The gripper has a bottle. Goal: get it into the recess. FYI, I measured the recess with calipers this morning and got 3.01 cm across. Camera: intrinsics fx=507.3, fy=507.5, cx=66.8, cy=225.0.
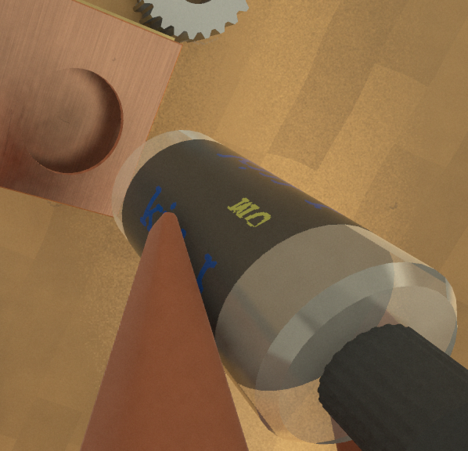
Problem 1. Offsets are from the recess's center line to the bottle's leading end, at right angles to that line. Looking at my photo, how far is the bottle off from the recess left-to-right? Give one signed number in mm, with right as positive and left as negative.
+13.6 mm
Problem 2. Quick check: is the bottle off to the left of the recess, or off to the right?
It's off to the right.
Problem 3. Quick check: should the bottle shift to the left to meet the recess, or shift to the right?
It should shift to the left.
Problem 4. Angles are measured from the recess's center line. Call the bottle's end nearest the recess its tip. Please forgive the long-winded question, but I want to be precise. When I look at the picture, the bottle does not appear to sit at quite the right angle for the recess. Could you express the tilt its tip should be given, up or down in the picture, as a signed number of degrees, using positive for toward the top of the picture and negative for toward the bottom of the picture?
-5°
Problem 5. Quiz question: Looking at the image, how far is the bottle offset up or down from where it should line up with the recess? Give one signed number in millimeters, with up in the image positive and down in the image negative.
-9.5 mm
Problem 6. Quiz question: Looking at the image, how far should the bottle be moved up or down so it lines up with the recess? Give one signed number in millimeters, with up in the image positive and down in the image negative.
+9.5 mm
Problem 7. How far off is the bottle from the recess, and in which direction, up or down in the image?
9.5 mm down
